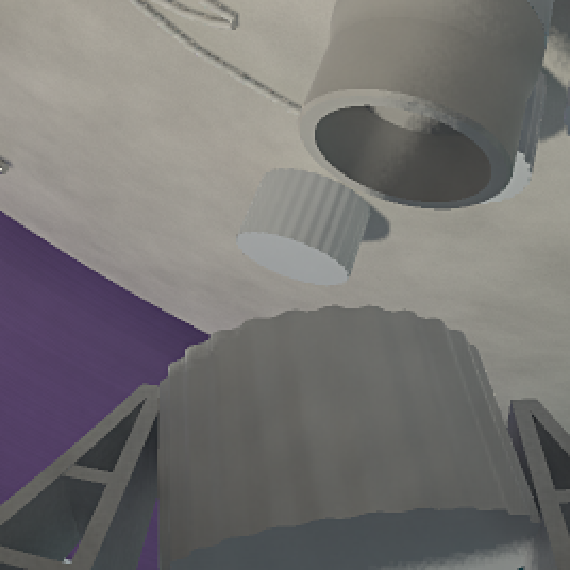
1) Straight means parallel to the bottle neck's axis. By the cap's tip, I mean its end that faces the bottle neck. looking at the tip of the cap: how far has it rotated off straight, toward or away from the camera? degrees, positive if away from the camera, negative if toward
+24°
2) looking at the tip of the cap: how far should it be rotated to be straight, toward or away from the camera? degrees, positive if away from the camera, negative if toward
-24°
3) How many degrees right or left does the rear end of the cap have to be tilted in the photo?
22° left.
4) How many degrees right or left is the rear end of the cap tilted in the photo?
22° right.
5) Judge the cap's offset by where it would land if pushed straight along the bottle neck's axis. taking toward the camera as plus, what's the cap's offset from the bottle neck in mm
+2.6 mm
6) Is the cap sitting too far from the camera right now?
No
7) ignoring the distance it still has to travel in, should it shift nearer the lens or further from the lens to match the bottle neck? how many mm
further from the lens, 2.6 mm
